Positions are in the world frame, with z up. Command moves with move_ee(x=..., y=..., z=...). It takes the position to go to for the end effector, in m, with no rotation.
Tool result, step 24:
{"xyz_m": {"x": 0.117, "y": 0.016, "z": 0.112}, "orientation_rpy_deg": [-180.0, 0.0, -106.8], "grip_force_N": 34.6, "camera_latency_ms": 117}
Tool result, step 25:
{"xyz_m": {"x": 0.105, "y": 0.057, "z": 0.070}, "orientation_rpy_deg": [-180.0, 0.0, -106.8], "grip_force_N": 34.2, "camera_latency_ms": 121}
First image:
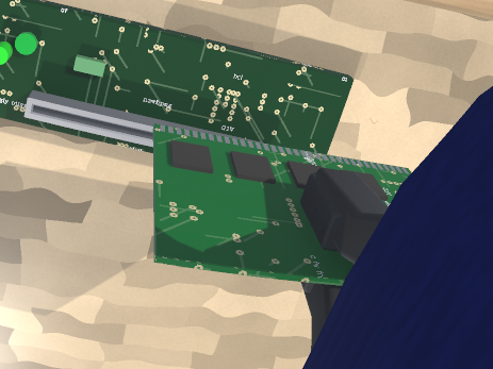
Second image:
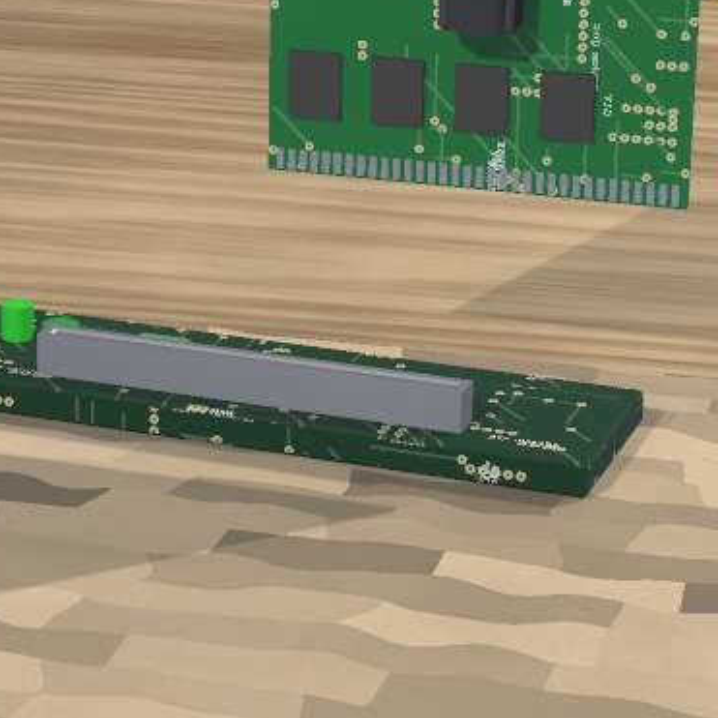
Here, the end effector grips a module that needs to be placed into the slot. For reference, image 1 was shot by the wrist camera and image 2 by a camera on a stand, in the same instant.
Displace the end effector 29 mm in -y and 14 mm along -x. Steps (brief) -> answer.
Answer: Now at {"x": 0.105, "y": 0.057, "z": 0.070}
Move by {"x": -0.014, "y": -0.029, "z": 0.000}
x: 0.105 - 0.014 = 0.091
y: 0.057 - 0.029 = 0.028
z: 0.070 + 0.000 = 0.070
=> move_ee(x=0.091, y=0.028, z=0.070)
